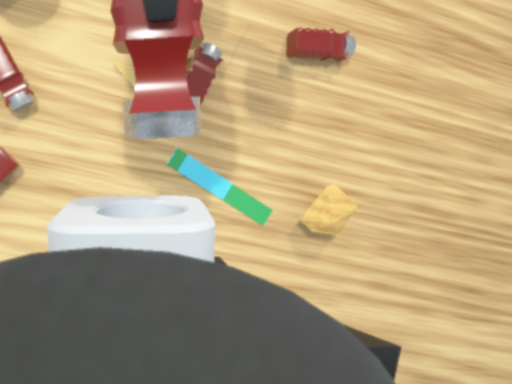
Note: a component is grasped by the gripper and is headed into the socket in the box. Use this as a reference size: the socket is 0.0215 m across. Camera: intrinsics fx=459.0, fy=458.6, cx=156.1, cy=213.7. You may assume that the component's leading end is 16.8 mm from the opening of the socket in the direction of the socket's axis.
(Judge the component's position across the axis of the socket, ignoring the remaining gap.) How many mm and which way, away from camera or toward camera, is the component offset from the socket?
6.0 mm away from the camera.
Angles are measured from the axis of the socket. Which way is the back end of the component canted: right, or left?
It's canted left.
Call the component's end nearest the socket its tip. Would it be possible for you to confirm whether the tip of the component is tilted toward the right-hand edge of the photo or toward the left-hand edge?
It is tilted toward the right-hand edge.
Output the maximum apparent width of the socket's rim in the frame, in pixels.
89 px
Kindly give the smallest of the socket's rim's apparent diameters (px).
18 px
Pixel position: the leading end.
(163, 136)
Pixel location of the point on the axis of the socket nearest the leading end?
(139, 138)
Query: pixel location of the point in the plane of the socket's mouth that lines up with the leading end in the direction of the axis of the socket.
(163, 203)
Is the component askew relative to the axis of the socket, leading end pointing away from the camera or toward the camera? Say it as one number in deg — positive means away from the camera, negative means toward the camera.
0
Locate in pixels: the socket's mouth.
(140, 208)
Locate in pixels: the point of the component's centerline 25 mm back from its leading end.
(157, 29)
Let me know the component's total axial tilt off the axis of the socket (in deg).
3 degrees
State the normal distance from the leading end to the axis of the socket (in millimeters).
8.2 mm
